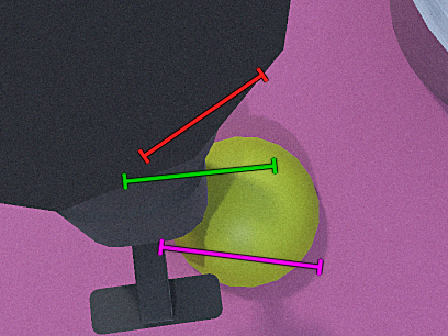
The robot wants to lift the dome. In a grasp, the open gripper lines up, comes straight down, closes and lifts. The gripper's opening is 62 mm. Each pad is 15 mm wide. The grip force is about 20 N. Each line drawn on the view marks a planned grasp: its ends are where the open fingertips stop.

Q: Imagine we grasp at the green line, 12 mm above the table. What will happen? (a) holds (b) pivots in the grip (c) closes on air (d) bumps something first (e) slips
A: d
